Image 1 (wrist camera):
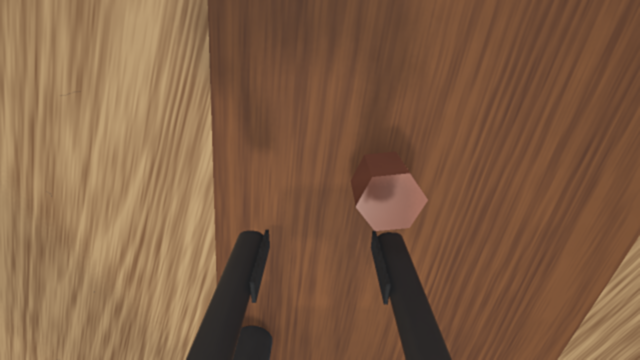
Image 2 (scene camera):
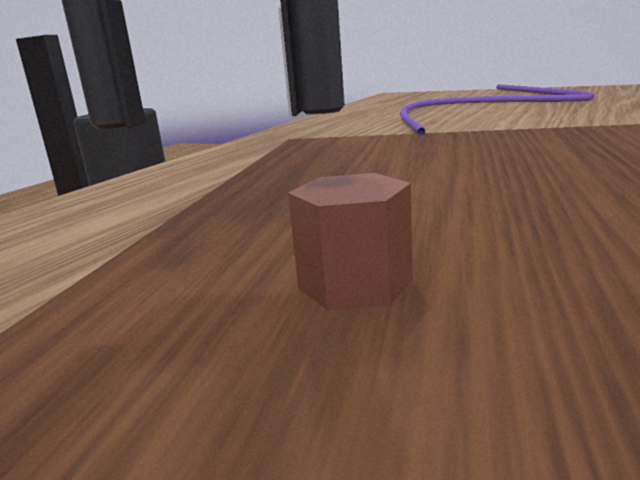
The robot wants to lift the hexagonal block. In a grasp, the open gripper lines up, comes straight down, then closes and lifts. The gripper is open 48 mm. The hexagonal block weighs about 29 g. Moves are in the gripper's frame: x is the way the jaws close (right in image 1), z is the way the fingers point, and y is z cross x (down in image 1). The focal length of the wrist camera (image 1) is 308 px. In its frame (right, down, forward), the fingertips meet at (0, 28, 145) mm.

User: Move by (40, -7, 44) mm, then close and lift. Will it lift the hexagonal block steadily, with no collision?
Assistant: Yes.

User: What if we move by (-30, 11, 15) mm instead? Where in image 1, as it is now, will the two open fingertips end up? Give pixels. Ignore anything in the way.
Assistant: (218, 237) and (308, 238)

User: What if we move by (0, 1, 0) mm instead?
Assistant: (269, 239) and (371, 240)

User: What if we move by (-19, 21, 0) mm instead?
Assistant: (235, 273) and (330, 274)

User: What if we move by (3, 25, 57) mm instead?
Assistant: (290, 219) and (361, 219)

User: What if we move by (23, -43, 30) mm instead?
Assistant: (318, 131) and (414, 132)

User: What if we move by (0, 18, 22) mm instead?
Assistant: (277, 241) and (363, 242)

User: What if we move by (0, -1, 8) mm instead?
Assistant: (271, 226) and (369, 227)
